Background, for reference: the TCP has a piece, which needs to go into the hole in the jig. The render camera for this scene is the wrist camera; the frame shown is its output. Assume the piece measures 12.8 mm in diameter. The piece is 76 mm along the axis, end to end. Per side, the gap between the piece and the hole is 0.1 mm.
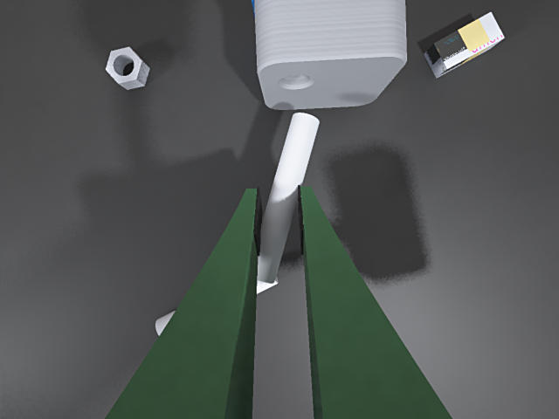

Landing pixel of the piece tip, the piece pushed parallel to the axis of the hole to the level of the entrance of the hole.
[304, 89]

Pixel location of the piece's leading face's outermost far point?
[305, 124]

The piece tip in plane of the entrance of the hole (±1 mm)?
No

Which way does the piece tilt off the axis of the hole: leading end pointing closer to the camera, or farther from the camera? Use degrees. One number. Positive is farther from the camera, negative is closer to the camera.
8

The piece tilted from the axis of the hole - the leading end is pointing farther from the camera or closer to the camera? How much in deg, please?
8° farther

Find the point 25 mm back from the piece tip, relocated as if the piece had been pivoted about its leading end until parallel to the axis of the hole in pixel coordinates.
[307, 173]

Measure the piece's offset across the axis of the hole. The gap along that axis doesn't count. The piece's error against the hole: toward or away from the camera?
Away

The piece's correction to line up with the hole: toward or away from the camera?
Toward

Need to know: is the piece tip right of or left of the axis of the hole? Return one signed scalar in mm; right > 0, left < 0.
3.8

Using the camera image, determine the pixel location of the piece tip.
[305, 119]

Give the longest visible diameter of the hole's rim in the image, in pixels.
30

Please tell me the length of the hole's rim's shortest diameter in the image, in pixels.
12

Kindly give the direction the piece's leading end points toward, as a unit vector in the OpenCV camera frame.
[0.27, -0.96, 0.09]

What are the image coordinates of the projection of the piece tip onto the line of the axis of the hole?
[297, 114]

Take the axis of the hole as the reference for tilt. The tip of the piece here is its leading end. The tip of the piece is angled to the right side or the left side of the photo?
It is angled to the right side.

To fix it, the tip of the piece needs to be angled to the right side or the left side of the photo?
It needs to be angled to the left side.

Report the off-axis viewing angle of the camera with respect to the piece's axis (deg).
68

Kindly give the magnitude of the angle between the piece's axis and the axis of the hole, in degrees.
19
